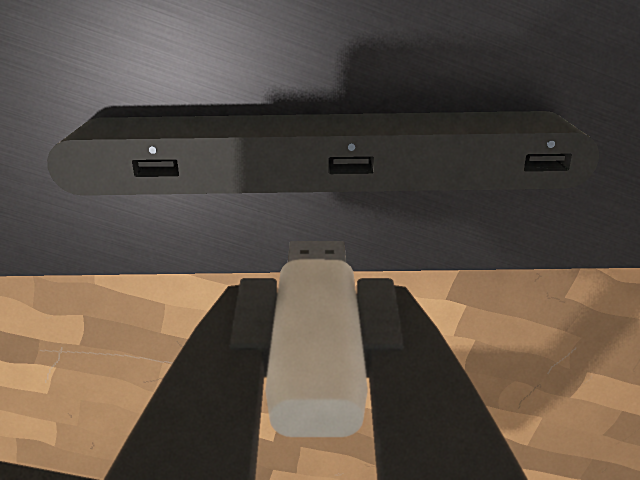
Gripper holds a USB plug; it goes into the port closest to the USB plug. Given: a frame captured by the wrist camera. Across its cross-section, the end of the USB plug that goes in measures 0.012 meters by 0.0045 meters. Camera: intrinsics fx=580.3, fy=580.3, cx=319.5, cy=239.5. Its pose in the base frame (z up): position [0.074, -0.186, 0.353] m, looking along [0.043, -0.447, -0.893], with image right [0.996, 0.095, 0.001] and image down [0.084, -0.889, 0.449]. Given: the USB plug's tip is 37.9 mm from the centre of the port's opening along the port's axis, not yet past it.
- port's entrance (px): (351, 165)
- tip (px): (317, 249)
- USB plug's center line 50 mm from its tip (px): (316, 401)
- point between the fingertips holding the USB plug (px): (316, 292)
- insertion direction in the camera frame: [0.00, -0.45, 0.89]
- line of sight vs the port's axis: 19.6 degrees
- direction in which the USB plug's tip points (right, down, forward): [0.00, -0.41, 0.91]
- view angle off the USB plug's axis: 25.5 degrees
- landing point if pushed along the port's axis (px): (317, 186)
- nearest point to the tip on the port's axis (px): (359, 224)

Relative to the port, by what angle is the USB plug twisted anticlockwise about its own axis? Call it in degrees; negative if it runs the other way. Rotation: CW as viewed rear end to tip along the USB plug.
-1.1

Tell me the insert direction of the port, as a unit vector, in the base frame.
[0.00, 0.00, -1.00]

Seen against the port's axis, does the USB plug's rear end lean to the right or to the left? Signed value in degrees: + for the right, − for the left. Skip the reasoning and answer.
0.3

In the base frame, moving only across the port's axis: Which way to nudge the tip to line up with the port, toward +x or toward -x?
+x

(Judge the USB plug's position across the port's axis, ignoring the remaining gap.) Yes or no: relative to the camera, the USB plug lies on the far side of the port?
Yes

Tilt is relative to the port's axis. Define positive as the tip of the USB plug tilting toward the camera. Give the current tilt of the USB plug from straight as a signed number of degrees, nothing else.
-2.2
